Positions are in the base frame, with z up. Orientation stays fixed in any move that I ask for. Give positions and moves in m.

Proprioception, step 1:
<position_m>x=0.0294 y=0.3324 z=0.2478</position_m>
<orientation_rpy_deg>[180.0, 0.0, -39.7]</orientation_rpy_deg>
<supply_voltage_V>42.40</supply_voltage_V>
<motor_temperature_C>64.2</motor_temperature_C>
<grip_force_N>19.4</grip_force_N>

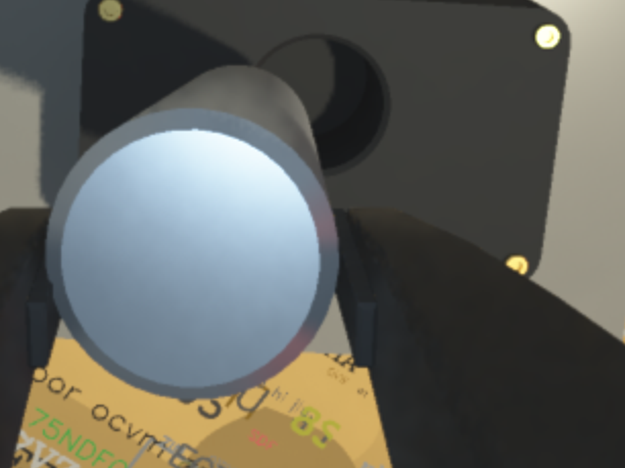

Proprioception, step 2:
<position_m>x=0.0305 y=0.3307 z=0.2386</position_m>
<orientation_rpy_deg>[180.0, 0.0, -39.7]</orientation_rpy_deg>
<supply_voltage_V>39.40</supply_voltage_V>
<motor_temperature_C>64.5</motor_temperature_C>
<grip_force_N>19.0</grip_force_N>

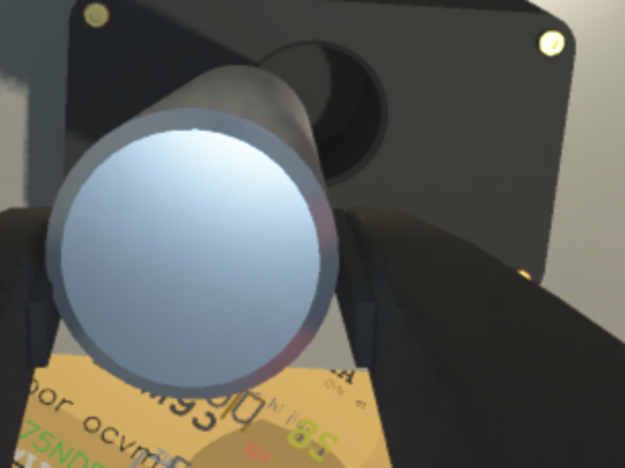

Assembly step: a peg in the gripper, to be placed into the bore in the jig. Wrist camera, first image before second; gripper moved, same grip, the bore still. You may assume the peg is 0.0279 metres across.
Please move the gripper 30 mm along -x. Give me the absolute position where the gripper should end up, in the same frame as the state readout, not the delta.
x=0.0005 y=0.3307 z=0.2386
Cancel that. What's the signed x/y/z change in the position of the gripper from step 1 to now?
x=0.0011 y=-0.0017 z=-0.0092
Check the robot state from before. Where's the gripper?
x=0.0305 y=0.3307 z=0.2386
